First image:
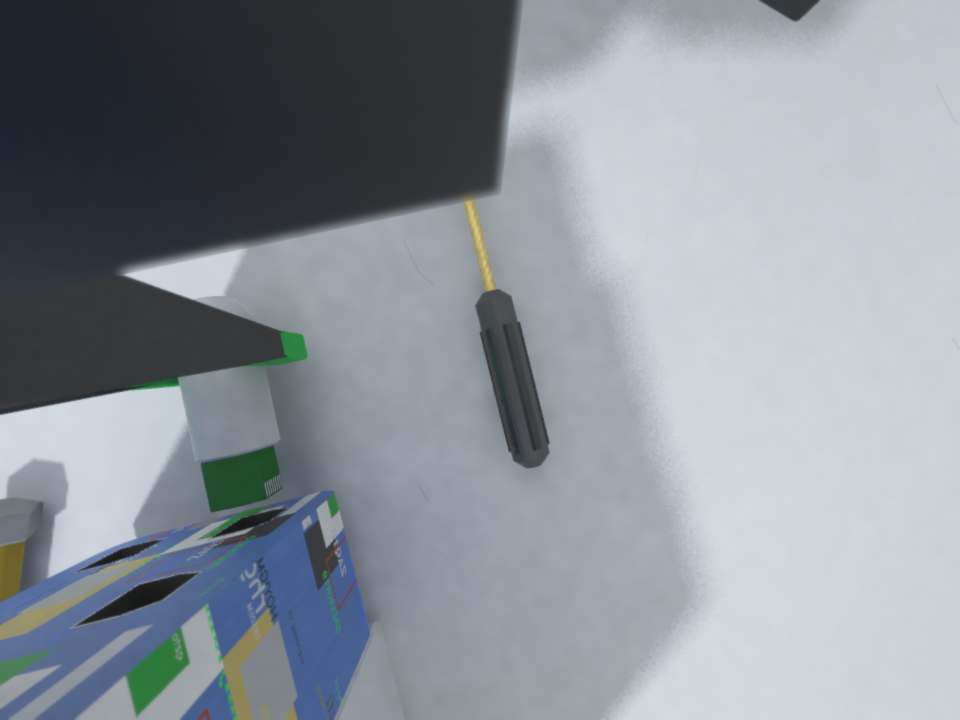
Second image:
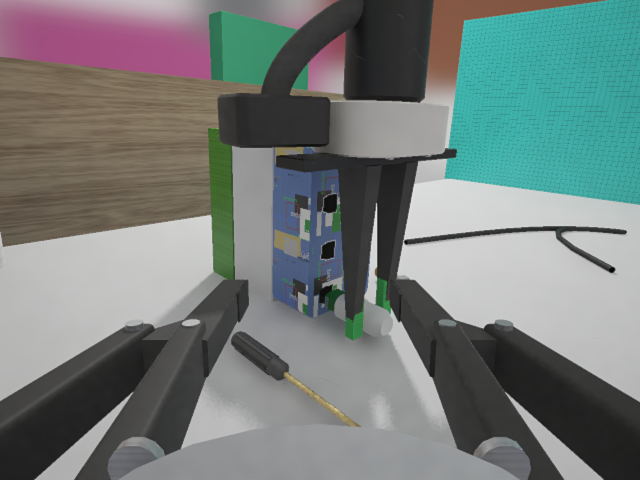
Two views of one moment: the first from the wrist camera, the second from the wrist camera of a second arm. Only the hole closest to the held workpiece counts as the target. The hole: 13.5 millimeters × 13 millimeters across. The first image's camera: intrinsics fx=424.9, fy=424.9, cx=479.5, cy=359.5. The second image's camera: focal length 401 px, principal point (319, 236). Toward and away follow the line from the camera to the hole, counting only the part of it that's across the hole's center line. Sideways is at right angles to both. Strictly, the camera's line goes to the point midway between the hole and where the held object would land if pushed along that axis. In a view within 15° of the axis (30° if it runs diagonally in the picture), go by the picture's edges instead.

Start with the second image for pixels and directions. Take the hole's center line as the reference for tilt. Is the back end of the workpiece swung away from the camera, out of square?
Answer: No

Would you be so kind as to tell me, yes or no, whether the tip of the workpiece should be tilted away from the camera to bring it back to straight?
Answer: No

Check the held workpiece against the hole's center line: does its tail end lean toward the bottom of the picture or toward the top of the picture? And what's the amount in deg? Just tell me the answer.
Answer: 1° down

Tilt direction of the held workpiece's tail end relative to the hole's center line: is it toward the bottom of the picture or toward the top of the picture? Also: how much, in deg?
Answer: 1° down

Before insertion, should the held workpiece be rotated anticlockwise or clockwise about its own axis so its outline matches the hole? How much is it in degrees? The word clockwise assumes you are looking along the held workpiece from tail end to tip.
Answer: 1° clockwise

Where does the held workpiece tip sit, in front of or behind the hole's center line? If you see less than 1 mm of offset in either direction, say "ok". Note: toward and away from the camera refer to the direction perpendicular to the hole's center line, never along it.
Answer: ok
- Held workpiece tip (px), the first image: (250, 499)
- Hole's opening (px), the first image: (252, 521)
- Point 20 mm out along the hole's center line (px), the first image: (233, 445)
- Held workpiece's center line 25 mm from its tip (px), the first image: (230, 404)
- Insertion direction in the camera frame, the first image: [0.25, 0.97, 0.00]
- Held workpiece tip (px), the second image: (331, 298)
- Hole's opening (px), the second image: (325, 294)
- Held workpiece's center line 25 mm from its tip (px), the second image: (356, 311)
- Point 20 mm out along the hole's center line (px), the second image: (346, 303)
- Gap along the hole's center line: 5.4 mm
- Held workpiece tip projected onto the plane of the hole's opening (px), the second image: (325, 296)
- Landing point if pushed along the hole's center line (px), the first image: (255, 519)

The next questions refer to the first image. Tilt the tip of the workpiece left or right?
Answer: Right

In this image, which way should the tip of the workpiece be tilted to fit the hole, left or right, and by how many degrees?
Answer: Right, 2 degrees
